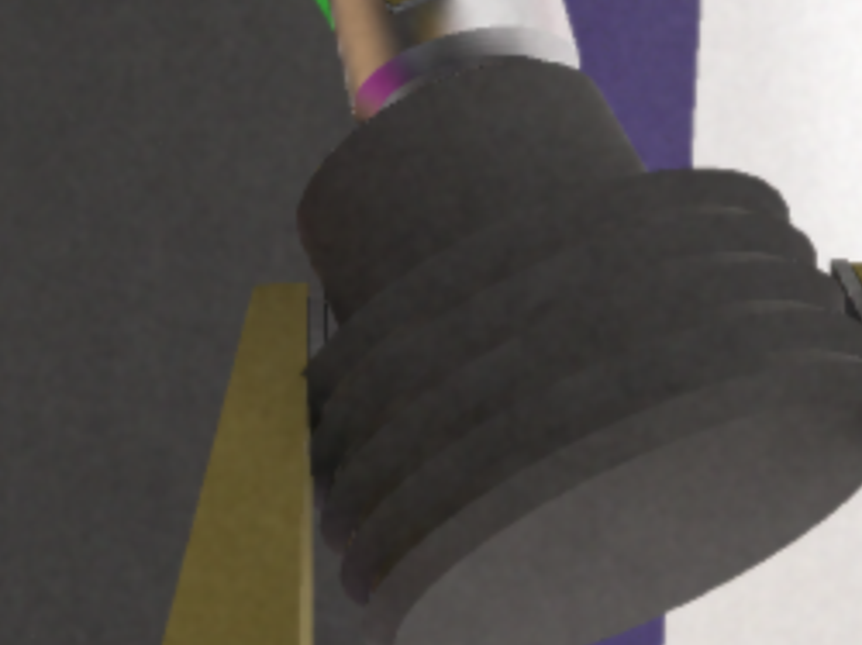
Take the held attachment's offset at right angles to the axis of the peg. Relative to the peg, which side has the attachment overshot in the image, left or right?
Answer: Left

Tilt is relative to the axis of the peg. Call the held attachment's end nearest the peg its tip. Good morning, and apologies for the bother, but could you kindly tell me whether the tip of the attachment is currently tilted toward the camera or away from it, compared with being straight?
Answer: Away

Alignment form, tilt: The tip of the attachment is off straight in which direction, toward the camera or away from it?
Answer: The tip is off straight by 4° away from the camera.

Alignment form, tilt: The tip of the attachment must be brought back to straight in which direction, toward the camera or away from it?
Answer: The tip must be brought back 4° toward the camera.

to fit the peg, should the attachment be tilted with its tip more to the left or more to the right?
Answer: right

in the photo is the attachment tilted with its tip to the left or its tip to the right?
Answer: left
